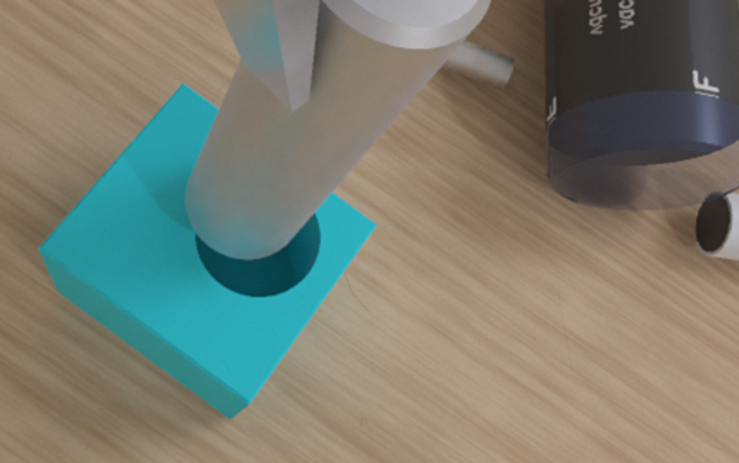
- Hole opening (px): (258, 235)
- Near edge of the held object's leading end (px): (225, 249)

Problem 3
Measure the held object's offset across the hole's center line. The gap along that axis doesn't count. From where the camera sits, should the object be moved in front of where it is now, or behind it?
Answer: in front

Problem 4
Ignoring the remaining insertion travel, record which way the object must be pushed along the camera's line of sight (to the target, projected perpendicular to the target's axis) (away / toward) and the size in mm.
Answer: Toward, 3.3 mm

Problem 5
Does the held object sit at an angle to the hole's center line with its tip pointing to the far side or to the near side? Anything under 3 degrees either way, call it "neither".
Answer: Near side

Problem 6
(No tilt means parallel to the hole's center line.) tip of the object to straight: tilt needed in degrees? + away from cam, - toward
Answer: +4°
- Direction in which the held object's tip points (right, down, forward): [-0.29, 0.34, 0.89]
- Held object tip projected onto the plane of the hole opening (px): (239, 213)

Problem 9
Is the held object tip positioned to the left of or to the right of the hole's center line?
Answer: Left

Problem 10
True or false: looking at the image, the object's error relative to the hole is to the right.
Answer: False
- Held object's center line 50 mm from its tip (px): (297, 117)
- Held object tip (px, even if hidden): (243, 204)

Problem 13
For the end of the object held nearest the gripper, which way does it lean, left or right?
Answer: right

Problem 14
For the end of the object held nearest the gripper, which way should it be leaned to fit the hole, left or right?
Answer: left
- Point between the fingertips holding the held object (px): (359, 26)
